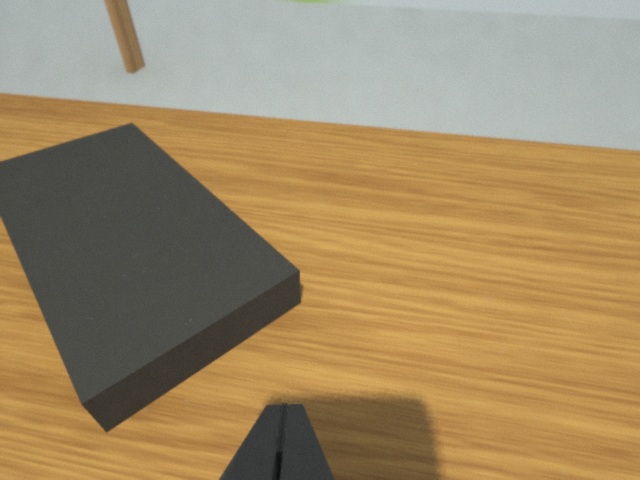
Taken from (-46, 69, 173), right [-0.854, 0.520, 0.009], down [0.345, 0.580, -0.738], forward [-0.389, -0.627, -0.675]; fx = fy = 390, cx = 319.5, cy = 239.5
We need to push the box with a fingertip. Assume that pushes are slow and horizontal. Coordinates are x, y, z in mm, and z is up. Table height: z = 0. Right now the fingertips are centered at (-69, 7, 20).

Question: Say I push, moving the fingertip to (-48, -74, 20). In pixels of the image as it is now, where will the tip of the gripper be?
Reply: (171, 299)

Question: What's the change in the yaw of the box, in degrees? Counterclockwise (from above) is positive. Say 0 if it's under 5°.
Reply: 0

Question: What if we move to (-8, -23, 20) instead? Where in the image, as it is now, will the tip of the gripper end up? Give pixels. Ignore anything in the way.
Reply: (101, 433)

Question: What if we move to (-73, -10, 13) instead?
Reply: (276, 384)

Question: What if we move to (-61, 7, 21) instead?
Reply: (266, 429)
